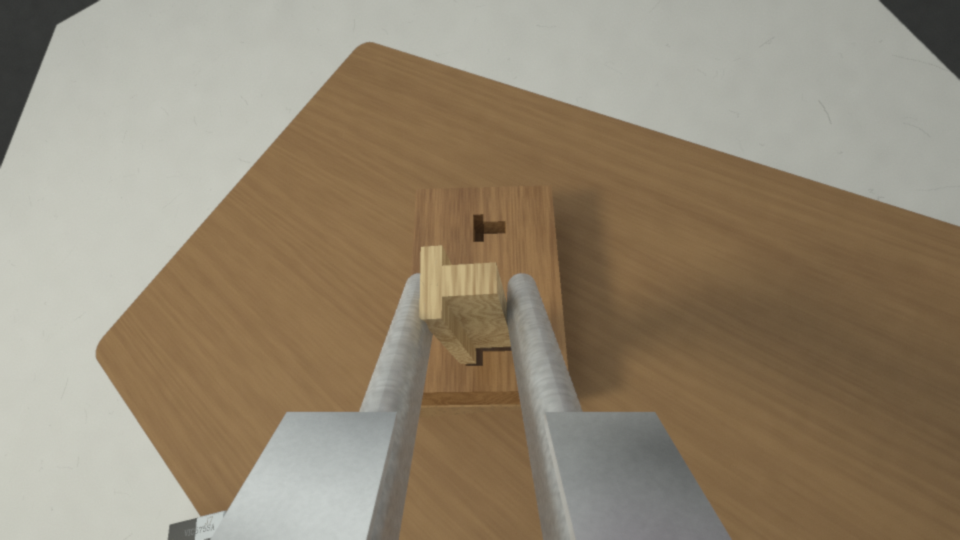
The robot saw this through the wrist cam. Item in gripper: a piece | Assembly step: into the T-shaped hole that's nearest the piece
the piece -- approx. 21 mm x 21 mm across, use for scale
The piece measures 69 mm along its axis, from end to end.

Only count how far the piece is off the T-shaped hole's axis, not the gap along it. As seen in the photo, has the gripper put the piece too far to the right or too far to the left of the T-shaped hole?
It has put it too far to the left.

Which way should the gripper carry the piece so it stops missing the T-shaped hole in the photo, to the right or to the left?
It should carry it to the right.

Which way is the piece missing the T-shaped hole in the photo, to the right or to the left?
It's missing it to the left.

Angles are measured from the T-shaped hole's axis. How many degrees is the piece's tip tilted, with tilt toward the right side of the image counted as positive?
6°

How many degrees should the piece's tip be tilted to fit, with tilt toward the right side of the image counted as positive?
-6°

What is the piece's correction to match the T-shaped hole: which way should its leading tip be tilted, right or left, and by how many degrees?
Left, 6 degrees

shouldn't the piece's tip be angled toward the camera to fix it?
yes

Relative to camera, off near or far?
Near

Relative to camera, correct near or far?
Far
